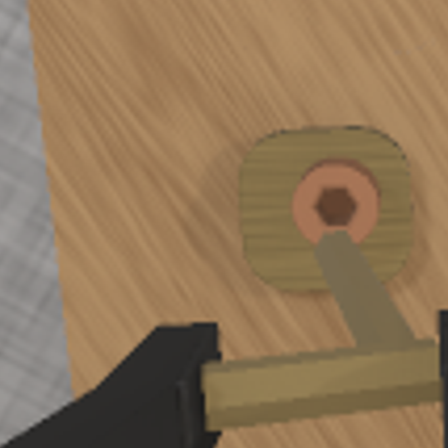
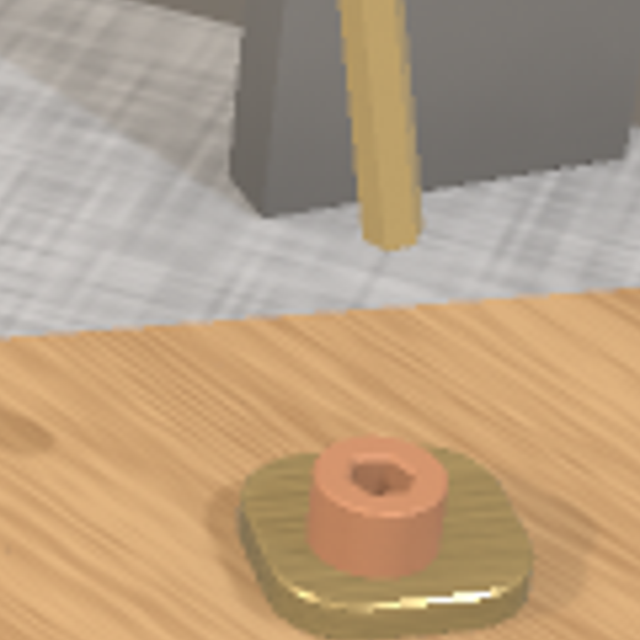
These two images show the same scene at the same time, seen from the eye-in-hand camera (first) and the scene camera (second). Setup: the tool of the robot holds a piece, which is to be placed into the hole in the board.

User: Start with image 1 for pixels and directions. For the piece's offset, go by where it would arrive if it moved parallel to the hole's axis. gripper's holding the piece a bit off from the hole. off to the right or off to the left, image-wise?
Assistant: to the right
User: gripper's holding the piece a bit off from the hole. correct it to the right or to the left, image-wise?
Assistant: to the left
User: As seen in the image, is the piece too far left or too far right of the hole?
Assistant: Too far right
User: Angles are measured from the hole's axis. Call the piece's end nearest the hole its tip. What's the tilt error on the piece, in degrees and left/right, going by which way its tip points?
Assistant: 11° left
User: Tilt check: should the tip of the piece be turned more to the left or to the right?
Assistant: right
